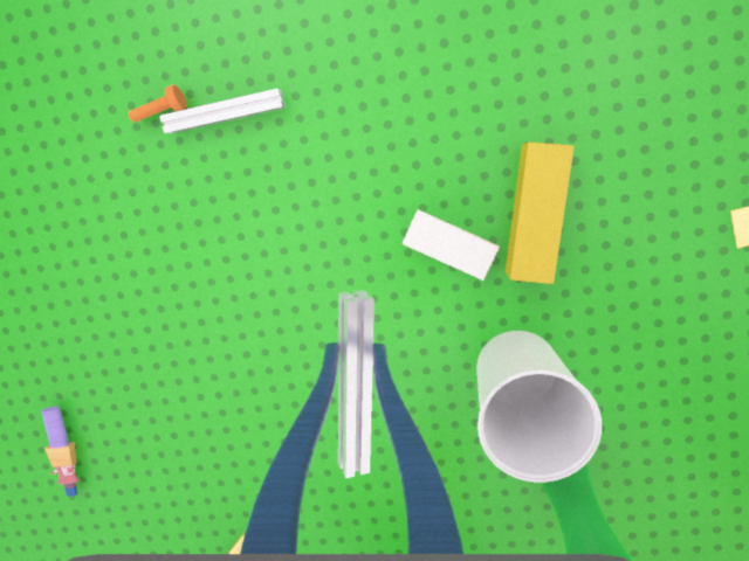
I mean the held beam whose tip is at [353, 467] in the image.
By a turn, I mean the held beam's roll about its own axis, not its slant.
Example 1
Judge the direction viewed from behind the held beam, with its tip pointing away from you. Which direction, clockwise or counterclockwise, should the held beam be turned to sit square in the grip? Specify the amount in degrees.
21° clockwise
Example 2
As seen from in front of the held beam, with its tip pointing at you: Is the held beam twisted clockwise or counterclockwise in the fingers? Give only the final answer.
clockwise
